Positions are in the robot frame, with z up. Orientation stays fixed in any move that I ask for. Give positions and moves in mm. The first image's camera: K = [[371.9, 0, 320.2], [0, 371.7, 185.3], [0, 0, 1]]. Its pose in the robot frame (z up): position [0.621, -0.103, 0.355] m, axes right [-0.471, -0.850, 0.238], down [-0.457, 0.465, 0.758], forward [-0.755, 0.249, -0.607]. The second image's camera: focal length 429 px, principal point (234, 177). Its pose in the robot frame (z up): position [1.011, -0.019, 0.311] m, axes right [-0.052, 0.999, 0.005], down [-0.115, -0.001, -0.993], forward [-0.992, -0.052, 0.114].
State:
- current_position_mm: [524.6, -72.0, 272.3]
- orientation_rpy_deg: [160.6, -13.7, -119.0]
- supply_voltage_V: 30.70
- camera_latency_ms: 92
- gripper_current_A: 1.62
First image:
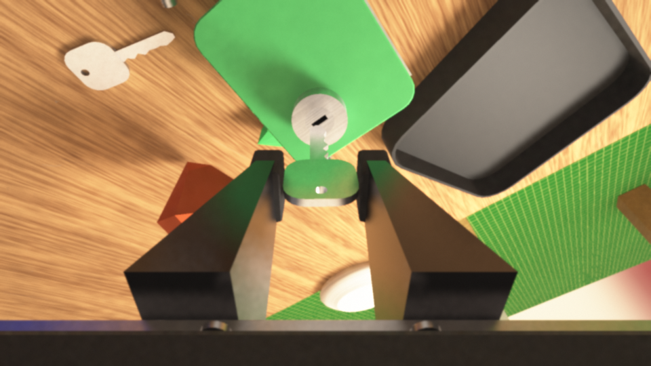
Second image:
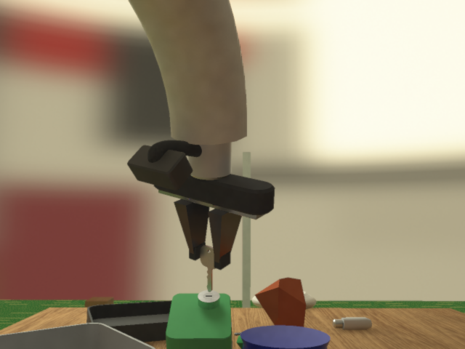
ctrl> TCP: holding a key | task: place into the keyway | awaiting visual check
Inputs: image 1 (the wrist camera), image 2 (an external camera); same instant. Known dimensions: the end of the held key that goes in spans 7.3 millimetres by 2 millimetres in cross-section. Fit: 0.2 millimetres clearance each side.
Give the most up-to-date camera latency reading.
92 ms

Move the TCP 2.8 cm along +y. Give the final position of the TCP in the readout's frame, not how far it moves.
[524.6, -44.0, 272.3]
